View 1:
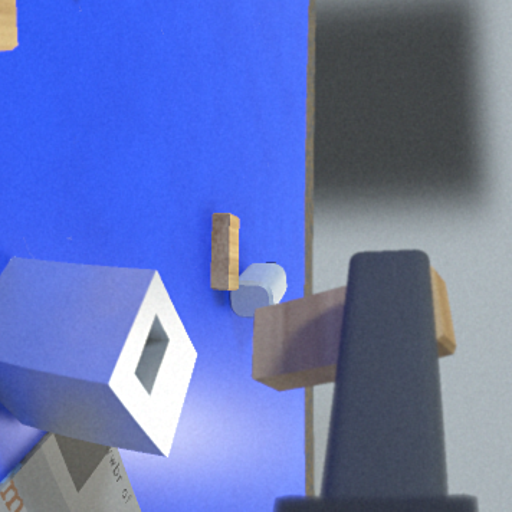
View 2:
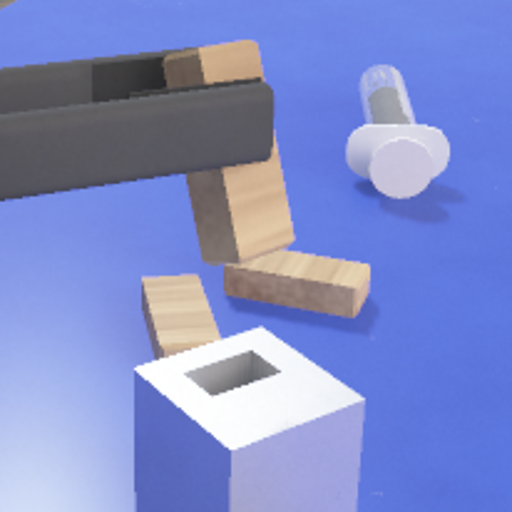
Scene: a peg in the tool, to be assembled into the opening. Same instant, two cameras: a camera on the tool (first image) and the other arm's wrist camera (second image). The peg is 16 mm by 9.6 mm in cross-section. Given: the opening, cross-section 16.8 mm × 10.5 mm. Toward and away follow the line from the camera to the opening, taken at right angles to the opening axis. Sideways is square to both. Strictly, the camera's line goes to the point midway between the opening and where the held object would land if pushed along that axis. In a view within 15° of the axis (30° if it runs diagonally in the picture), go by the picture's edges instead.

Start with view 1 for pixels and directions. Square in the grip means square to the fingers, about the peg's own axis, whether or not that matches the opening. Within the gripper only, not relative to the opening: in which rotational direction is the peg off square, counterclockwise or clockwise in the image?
Counterclockwise
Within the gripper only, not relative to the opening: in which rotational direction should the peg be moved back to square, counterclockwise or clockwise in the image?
Clockwise
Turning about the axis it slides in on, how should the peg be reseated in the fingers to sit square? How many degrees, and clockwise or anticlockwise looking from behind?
25 degrees clockwise
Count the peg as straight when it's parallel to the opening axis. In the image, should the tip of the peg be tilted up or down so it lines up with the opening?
up
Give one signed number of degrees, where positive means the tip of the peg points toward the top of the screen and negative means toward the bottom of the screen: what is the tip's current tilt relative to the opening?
-11
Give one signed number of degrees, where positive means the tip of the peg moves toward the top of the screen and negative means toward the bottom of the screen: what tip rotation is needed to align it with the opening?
11
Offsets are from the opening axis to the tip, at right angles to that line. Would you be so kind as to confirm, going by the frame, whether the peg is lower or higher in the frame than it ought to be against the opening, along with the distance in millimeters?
Higher, 2.8 mm
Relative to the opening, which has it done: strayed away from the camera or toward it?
away
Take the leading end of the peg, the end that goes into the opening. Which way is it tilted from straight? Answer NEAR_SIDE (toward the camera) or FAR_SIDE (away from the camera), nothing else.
FAR_SIDE
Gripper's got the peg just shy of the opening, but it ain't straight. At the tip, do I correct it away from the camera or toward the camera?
Toward
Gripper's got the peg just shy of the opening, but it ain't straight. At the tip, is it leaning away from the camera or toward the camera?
Away
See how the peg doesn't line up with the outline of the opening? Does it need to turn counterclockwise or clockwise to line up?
clockwise
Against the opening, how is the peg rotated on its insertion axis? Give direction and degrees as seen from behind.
Anticlockwise 14°
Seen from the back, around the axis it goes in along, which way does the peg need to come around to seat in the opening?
Clockwise
